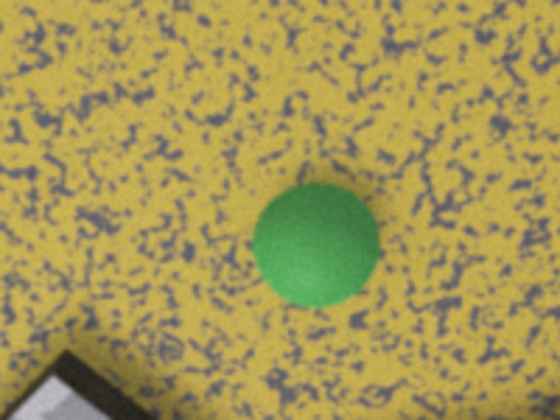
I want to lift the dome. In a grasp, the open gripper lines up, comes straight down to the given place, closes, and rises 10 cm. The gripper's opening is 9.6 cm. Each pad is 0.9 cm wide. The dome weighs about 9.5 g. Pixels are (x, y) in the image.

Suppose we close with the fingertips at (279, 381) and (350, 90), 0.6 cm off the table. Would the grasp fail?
No.
